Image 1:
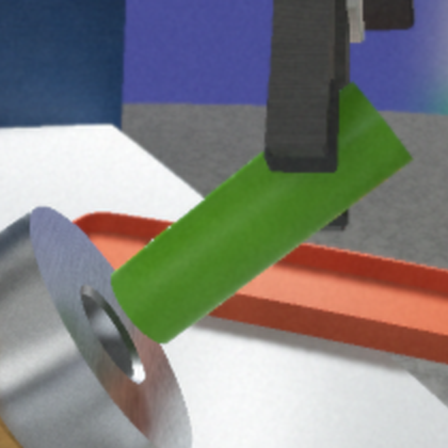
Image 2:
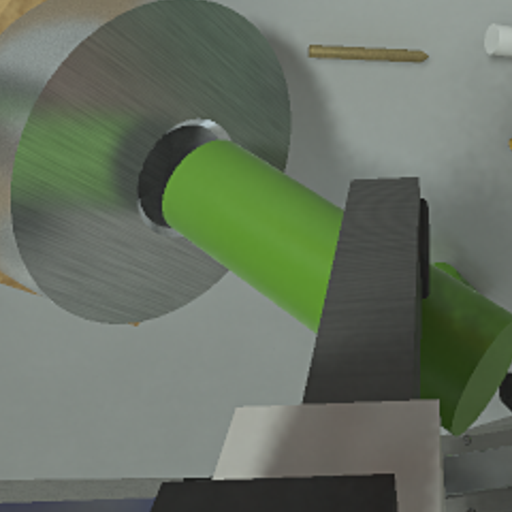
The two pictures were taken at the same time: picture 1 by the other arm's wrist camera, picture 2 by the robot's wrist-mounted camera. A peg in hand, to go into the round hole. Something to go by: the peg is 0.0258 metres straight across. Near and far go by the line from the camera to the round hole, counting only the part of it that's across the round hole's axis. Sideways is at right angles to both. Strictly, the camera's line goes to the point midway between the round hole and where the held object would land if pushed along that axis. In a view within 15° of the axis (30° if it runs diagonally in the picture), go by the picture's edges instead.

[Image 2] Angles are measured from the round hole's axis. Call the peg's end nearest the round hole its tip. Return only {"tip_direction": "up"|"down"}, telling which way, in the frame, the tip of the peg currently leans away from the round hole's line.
{"tip_direction": "up"}

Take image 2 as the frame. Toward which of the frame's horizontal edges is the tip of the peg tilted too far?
Toward the top edge

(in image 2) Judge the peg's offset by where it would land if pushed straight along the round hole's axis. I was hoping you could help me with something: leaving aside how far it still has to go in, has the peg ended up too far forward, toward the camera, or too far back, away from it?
forward

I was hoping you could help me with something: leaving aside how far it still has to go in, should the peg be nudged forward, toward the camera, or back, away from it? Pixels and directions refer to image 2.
back

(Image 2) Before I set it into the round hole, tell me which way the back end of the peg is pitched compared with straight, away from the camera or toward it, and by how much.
Away from the camera by 5°

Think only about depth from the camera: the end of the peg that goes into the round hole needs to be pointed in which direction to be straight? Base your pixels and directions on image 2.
Away from the camera
